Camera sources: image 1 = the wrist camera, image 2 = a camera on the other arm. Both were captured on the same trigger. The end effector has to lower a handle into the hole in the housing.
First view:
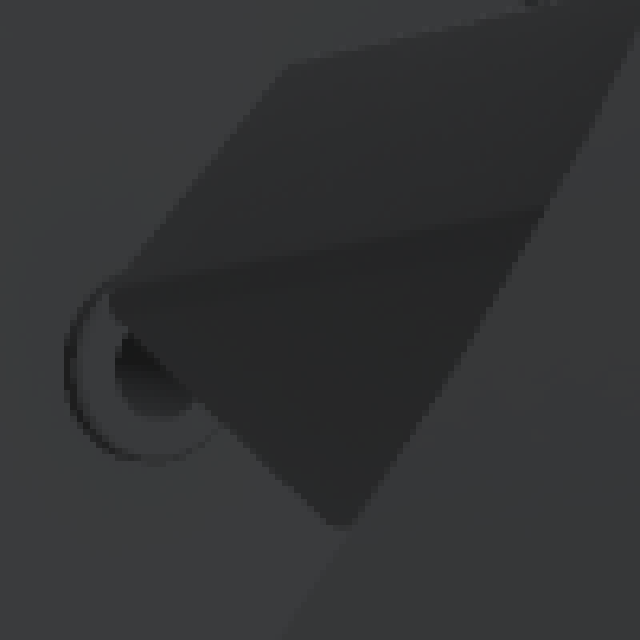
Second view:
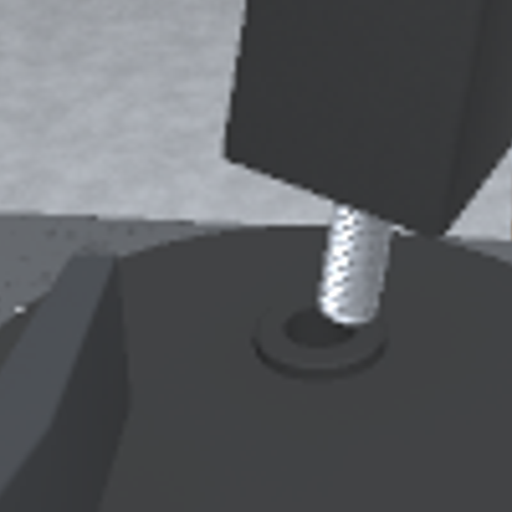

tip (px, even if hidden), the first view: (174, 319)
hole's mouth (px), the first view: (161, 367)
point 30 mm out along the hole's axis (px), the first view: (432, 409)
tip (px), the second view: (347, 307)
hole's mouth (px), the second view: (320, 327)
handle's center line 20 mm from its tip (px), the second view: (376, 138)
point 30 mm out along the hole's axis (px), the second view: (313, 55)
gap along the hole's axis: 4.3 mm
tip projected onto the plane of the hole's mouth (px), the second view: (348, 342)
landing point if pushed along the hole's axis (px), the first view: (140, 314)
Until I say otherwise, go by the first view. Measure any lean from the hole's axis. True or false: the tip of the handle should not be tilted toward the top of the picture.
False
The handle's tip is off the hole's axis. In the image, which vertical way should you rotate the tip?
Up
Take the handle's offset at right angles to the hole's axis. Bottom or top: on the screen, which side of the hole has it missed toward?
top
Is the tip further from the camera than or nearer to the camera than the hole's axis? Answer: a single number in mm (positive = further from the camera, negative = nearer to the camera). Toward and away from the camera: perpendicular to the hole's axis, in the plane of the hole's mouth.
-2.3
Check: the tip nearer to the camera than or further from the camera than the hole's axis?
nearer
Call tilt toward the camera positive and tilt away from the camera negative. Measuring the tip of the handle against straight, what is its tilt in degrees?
-7°
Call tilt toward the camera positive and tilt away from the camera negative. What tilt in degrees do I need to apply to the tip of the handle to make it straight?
+7°
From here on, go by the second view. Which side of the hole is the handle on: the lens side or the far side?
the lens side
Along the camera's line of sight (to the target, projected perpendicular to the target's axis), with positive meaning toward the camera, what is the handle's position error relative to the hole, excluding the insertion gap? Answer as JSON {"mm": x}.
{"mm": 2.9}
